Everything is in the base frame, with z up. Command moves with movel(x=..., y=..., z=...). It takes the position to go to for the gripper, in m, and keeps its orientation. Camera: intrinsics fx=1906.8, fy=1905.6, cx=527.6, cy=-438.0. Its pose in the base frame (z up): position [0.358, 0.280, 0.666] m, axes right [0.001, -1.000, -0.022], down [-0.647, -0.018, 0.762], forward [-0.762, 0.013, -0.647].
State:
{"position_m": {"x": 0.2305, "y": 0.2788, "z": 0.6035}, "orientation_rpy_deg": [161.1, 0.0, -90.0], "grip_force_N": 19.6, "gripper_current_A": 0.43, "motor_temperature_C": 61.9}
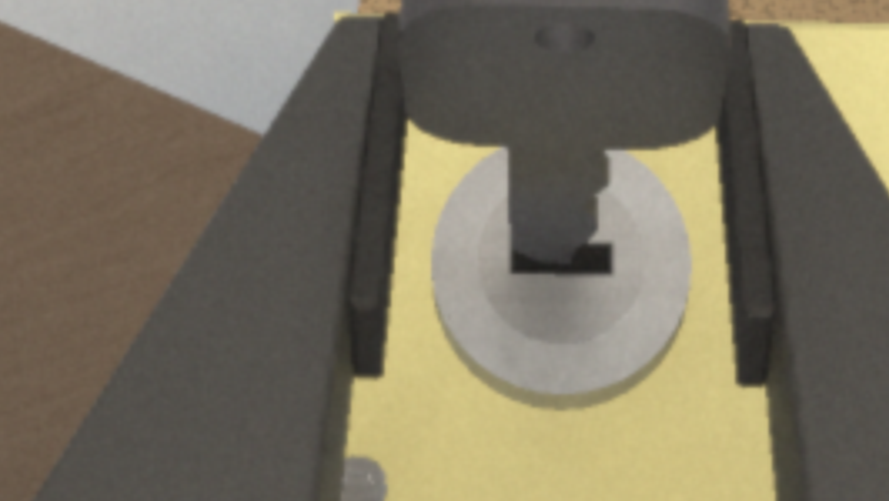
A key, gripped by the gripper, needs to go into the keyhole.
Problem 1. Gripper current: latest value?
0.43 A
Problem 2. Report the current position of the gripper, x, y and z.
{"x": 0.2305, "y": 0.2788, "z": 0.6035}
